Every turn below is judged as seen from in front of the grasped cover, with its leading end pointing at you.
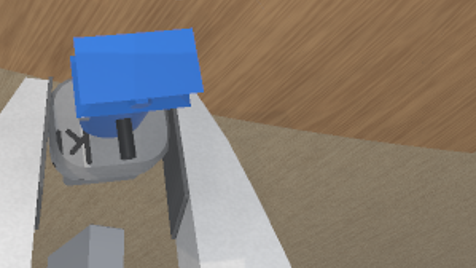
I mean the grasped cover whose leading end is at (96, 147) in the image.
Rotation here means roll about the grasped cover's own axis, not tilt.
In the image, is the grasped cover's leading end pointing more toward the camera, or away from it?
Away
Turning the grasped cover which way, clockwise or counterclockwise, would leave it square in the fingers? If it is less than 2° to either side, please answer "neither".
Counterclockwise
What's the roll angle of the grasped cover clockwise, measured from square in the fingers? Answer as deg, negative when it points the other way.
10.7
